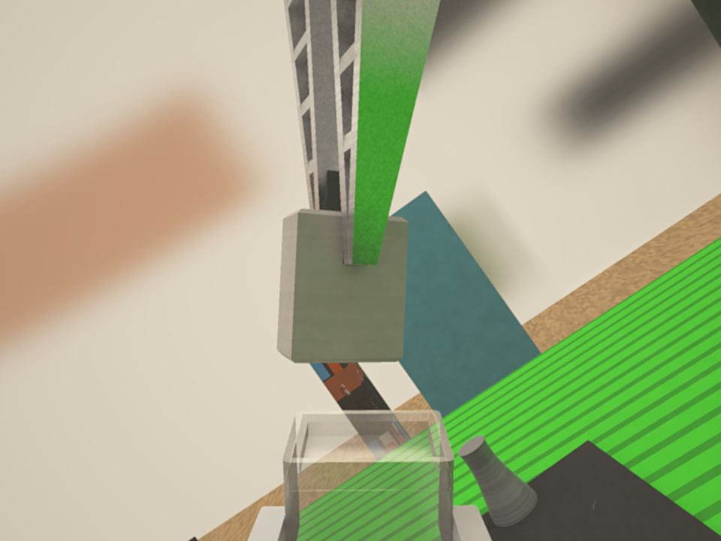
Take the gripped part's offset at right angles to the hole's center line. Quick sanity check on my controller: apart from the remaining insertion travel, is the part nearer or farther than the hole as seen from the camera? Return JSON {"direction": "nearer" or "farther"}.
{"direction": "farther"}
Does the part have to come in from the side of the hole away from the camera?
Yes
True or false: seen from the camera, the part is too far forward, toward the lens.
False
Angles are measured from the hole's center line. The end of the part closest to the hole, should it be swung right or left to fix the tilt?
It should be swung right.
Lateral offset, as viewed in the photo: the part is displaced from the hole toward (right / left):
Left
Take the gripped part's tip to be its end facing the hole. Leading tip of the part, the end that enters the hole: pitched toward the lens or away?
Toward the lens
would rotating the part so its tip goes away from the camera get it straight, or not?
yes
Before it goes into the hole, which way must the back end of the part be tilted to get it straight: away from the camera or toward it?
The back end must be tilted 11.0° toward the camera.
